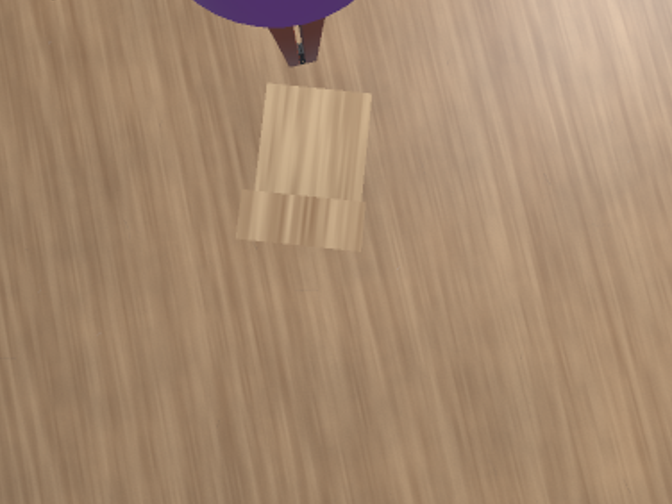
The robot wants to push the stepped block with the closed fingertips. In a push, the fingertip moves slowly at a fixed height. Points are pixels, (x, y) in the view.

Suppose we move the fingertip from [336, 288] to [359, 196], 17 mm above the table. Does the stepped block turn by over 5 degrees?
Yes.
